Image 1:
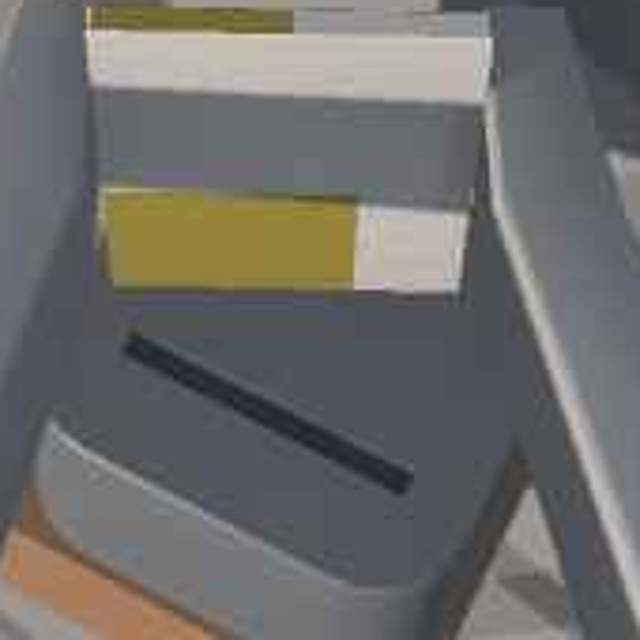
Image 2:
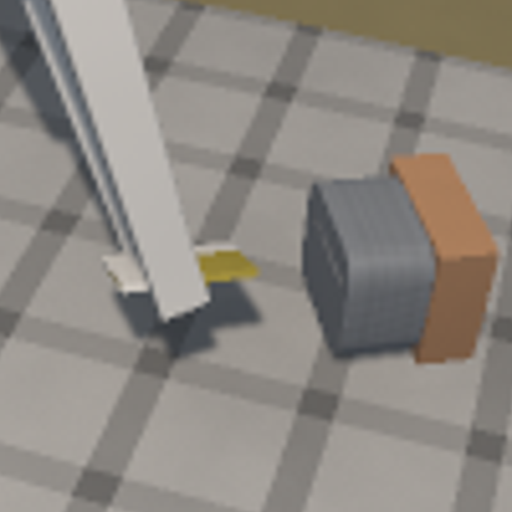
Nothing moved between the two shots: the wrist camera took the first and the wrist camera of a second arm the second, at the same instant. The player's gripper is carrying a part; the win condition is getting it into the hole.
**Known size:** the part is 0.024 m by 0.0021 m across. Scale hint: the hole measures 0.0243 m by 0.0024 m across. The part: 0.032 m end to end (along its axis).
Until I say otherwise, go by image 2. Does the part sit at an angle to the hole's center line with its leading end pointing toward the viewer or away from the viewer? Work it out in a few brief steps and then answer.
If it were straight, the part would be seen about 78° from end-on
It's seen about 75° from end-on
Its rear end leans 78 - 75 = 3° toward the viewer, so its leading end points away from the viewer
Answer: Away
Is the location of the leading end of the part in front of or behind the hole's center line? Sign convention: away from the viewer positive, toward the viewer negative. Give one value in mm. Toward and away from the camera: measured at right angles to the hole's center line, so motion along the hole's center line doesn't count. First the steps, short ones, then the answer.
Image 2: leading end at (244, 258), hole at (326, 246)
Image 1: leading end at (285, 276), hole at (266, 410)
Let g be the gap along the axis, d the offset away from image 2's camera, and s the offset downward in image 2
s ≈ 1.0 mm
In image 2 it looks 19.6 mm out along the axis: 0.96 g + 0.27 d = 19.6
In image 1 it looks 0.0 mm across the axis (right is positive): 0.92 d - 0.39 s = 0.0
Solving: g = 20.3 mm, d = 0.4 mm
Answer: 0.4
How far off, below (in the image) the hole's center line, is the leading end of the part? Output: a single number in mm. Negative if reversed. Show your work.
Leading end at (244, 258), hole at (326, 246)
Gap along the axis ≈ 20.2 mm
Pushed straight in, it lands at (326, 250)
Its miss has a component of 4.2 px toward the bottom of the picture
Scale that way ≈ 4.19 px/mm
Offset = 4.2 / 4.19 = 1.0 mm
Answer: 1.0
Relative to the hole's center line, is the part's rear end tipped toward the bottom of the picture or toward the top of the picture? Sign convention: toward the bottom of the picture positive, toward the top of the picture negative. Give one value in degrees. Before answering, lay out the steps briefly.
Leading end at (244, 258)
30 mm back along its center line: (119, 273)
If it were straight, that would be at (118, 270)
The difference has a component of 2.9 px toward the bottom of the picture
At about 4.32 px/mm, that's 2.9 / 4.32 = 0.7 mm
Its rear end leans asin(0.7 / 30) = 1° that way, so its leading end points toward the top of the picture
Answer: 1
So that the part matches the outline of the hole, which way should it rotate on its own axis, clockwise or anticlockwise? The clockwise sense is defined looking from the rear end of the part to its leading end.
Clockwise
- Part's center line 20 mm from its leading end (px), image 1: (287, 127)
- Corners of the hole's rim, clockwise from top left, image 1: (134, 327), (416, 470), (403, 497), (119, 352)
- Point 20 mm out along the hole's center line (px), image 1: (283, 291)
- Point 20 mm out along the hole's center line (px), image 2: (245, 254)
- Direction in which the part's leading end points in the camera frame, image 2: [0.97, -0.11, 0.20]
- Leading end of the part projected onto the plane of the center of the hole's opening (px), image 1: (267, 397)
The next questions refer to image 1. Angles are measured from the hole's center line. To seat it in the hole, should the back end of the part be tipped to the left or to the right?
right
